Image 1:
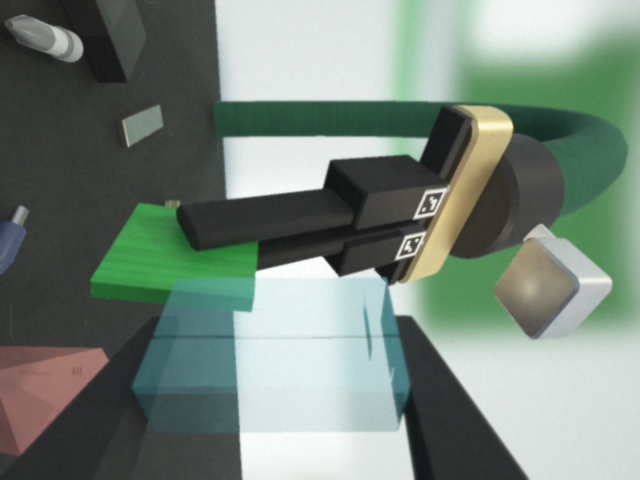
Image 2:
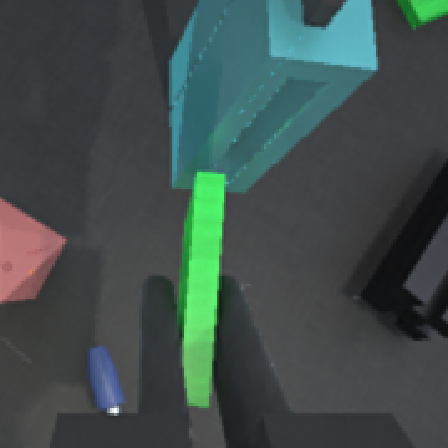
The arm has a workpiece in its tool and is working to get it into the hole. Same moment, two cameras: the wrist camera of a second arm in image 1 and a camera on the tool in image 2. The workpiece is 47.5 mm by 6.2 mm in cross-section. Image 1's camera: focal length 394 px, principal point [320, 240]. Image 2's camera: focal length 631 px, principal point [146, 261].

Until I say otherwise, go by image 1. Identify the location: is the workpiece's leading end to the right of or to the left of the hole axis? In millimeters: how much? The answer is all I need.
32 mm left
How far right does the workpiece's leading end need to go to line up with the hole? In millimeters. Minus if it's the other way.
32
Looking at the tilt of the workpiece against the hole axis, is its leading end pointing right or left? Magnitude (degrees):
3 degrees right
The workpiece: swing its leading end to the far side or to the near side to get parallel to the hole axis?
Far side
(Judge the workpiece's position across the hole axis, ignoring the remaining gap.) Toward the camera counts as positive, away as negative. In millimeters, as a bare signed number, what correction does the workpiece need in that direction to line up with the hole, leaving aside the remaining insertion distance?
10
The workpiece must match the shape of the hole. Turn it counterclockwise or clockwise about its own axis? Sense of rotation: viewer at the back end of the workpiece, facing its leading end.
Clockwise
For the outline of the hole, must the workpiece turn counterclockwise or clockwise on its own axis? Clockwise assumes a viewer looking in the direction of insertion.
Clockwise
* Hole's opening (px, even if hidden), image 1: [283, 300]
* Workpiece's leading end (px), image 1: [175, 297]
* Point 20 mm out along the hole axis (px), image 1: [287, 258]
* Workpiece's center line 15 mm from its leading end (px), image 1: [184, 268]
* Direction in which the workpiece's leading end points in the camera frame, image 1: [0.10, 0.54, -0.84]
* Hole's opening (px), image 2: [253, 140]
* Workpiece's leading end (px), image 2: [202, 202]
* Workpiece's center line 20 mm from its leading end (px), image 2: [196, 279]
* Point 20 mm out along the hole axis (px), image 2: [257, 234]
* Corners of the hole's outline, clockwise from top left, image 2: [289, 79], [326, 84], [229, 183], [202, 180]
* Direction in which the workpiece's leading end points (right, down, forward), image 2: [0.09, -0.98, 0.17]
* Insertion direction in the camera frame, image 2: [0.00, -0.97, 0.24]
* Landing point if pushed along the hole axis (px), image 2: [201, 194]
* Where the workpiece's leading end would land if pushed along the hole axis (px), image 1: [173, 302]
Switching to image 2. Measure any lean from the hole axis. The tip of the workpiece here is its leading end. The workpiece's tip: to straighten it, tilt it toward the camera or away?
Away, by 3°.
